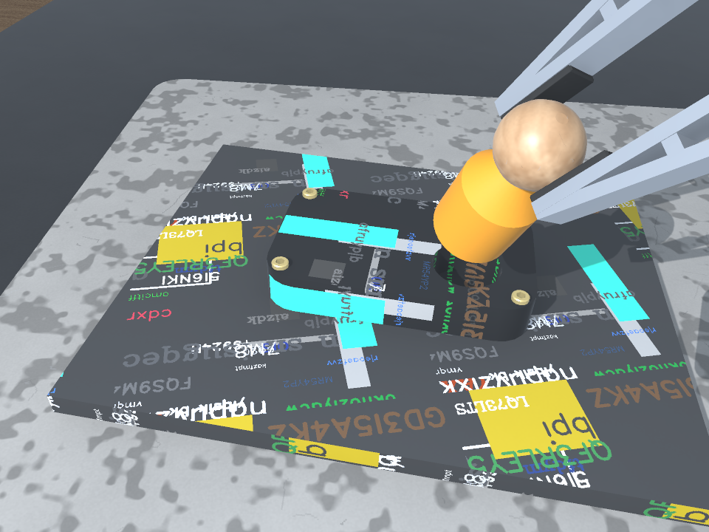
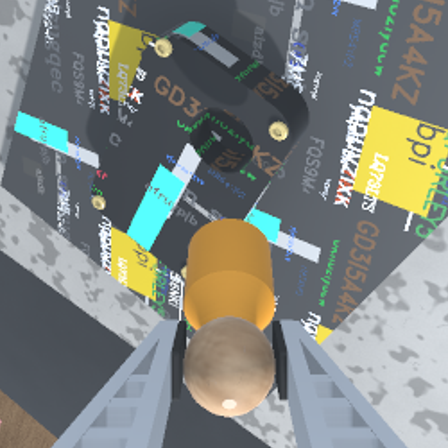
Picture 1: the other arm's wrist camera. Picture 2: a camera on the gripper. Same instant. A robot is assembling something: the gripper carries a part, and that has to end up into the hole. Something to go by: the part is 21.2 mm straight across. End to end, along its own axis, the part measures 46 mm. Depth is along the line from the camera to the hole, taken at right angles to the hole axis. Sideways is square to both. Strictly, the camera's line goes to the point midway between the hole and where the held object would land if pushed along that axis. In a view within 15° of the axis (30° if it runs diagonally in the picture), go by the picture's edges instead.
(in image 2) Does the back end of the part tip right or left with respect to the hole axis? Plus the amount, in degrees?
21 degrees right
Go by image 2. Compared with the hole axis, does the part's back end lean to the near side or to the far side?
near side
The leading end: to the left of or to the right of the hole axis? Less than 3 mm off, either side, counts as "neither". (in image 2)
right
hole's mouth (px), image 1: (467, 264)
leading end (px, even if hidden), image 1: (471, 227)
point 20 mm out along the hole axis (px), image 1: (477, 212)
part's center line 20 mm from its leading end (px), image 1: (503, 187)
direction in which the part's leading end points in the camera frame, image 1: [-0.21, 0.39, 0.89]
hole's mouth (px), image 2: (220, 140)
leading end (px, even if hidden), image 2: (229, 251)
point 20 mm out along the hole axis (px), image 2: (185, 174)
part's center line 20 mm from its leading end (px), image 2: (229, 306)
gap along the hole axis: 29.8 mm
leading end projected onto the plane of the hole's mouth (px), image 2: (276, 190)
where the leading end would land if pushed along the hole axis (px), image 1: (454, 309)
